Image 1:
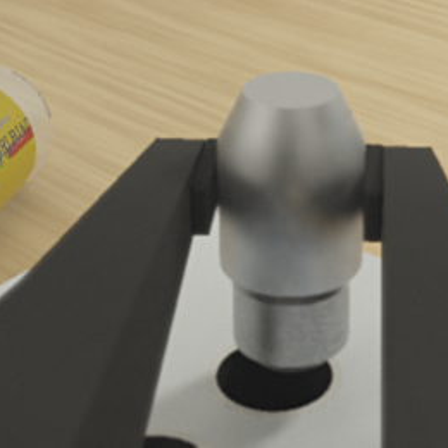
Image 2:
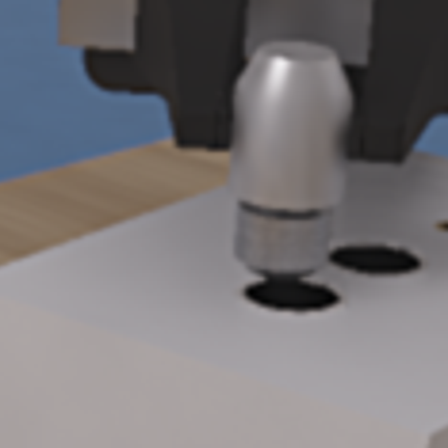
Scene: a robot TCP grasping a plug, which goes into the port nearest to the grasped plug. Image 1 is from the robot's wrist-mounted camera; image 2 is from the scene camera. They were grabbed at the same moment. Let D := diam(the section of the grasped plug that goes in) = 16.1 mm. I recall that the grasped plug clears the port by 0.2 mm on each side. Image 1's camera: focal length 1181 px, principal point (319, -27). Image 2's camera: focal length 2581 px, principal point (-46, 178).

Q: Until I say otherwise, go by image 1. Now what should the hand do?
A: Shift the plug 2.3 mm to the left. Then push it straight in.
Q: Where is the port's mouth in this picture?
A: (274, 374)
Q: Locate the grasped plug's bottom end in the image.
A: (291, 347)
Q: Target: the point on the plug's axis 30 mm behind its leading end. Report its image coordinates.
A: (291, 149)
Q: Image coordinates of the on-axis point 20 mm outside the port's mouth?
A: (275, 247)
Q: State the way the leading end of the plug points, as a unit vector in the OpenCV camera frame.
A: [-0.01, 0.96, 0.28]
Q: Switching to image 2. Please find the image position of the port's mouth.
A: (291, 295)
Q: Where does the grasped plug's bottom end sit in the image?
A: (279, 269)
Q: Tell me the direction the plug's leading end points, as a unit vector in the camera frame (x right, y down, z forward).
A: [-0.03, 0.95, 0.31]
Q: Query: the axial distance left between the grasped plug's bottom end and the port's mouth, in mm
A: 4.6 mm
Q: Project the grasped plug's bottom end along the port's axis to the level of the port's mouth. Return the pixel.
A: (277, 294)
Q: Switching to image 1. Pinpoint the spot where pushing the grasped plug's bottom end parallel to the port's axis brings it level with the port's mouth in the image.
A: (290, 375)
